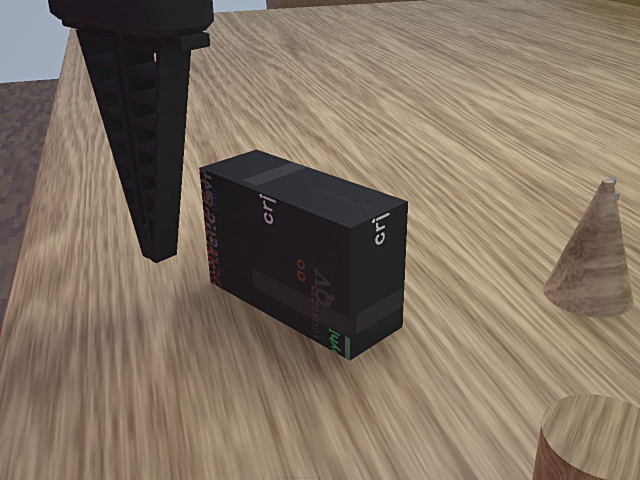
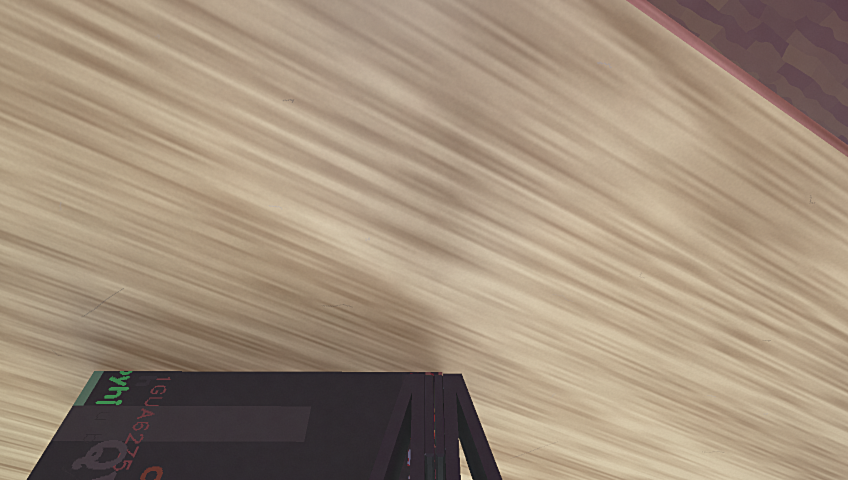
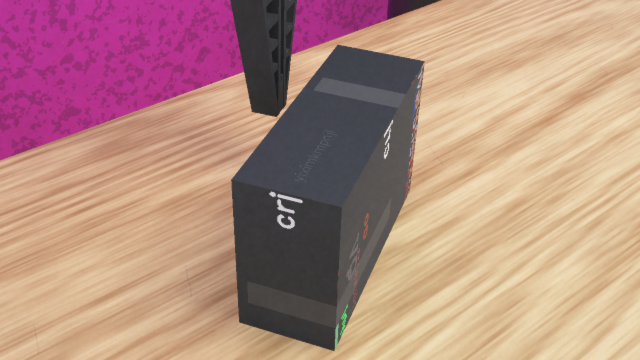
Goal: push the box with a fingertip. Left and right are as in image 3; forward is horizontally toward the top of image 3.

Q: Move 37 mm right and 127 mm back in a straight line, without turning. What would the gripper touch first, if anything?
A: The box
